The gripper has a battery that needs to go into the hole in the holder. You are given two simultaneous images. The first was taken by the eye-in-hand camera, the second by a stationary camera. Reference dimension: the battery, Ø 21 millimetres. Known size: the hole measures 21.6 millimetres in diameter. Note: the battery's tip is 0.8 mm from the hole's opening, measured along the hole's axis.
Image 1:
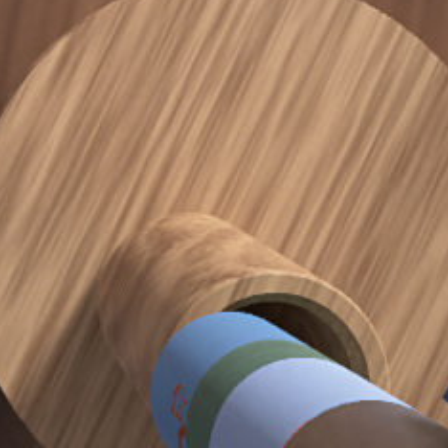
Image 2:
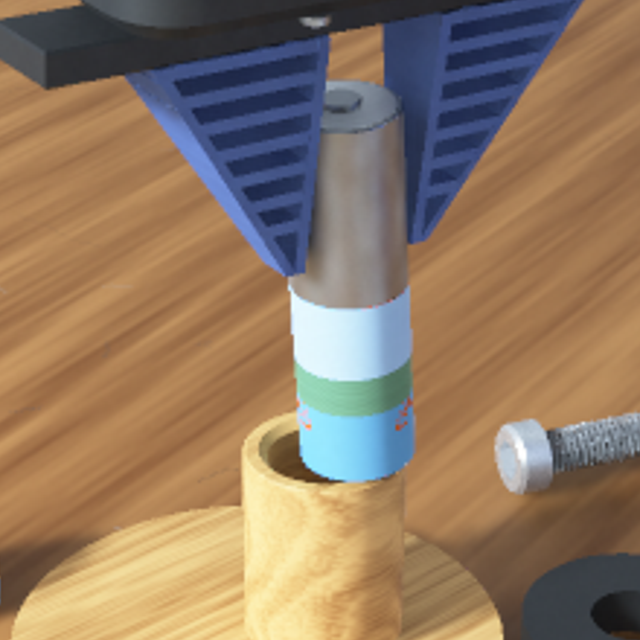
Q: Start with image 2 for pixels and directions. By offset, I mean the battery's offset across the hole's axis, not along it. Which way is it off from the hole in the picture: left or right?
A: Right

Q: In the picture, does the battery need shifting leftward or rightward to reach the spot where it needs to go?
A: It needs shifting leftward.

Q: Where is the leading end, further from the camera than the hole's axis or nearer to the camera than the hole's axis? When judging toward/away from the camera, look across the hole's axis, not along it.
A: Nearer

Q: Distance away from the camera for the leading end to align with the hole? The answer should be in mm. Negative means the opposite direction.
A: +2

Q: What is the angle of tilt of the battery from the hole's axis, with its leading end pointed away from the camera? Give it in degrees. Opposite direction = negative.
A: +2.3

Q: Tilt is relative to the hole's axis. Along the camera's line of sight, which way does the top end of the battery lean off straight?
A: Toward the camera
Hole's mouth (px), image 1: (276, 388)
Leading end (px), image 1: (229, 394)
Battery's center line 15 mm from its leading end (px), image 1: (278, 435)
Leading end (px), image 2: (358, 451)
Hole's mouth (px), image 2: (325, 448)
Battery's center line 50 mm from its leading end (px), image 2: (346, 210)
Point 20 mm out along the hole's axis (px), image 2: (326, 354)
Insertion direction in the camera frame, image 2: [-0.07, 0.84, 0.54]
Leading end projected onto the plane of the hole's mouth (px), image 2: (358, 454)
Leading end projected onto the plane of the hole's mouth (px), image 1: (227, 392)

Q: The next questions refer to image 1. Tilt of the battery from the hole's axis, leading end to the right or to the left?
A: Left

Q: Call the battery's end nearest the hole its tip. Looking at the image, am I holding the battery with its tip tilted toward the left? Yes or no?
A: Yes
